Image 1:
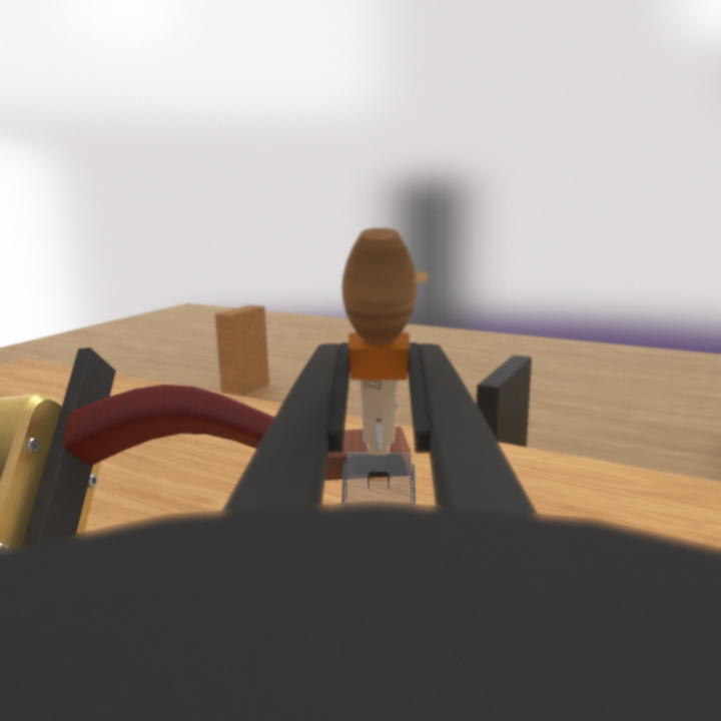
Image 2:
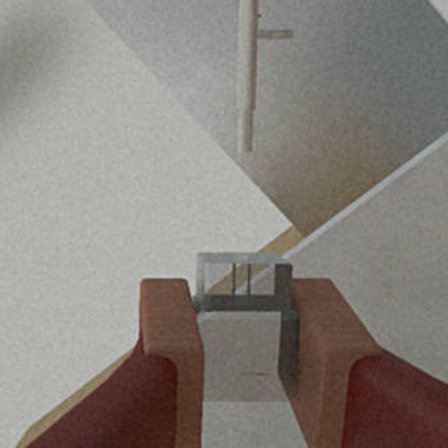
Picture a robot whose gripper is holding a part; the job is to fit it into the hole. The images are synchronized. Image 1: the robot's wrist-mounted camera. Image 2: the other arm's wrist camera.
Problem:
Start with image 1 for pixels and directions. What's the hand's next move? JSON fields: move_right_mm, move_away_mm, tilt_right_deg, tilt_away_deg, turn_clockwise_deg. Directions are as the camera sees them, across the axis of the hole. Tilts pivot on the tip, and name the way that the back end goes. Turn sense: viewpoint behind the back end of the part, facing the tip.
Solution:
{"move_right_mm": 0.0, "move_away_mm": 0.0, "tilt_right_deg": 0, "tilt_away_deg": 0, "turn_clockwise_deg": 0}
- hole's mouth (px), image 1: (378,476)
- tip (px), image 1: (378,451)
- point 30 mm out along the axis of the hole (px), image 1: (378,433)
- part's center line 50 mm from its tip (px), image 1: (379,349)
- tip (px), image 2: (245,152)
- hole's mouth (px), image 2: (242,257)
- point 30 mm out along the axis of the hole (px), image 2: (246,83)
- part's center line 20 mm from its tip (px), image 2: (248,32)
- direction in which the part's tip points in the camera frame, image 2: [0.00, 0.98, 0.19]
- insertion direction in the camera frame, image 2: [0.00, 0.98, 0.19]
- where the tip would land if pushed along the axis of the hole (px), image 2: (242,257)
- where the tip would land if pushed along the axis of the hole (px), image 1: (378,476)
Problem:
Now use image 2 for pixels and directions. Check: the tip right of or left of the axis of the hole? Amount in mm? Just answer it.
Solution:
0 mm
